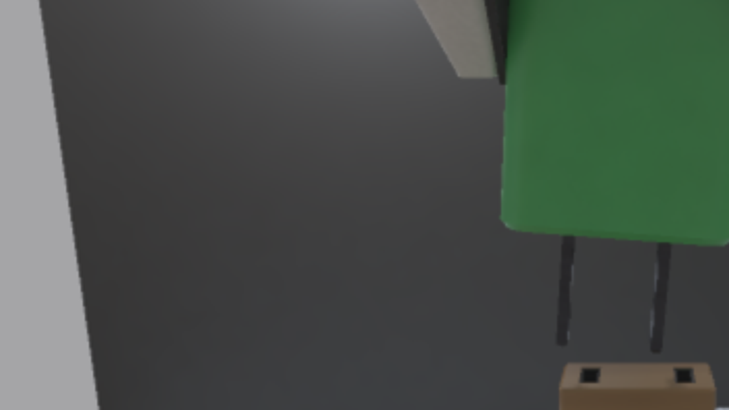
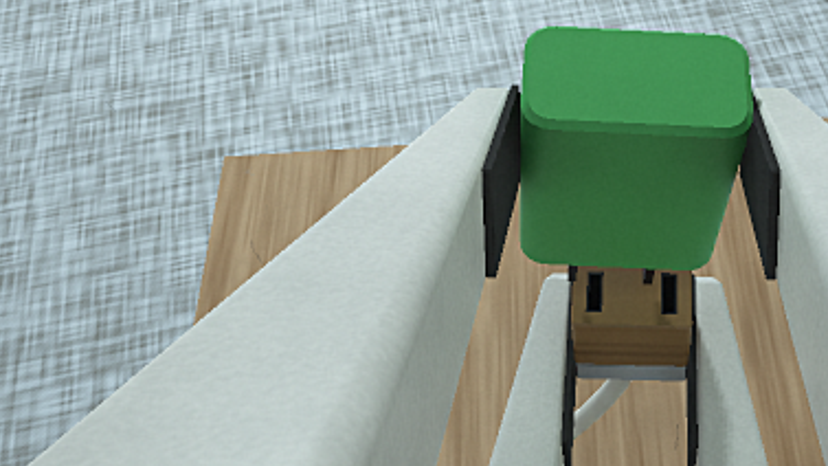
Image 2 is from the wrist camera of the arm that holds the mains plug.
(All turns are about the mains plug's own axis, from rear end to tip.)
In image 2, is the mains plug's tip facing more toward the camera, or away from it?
away
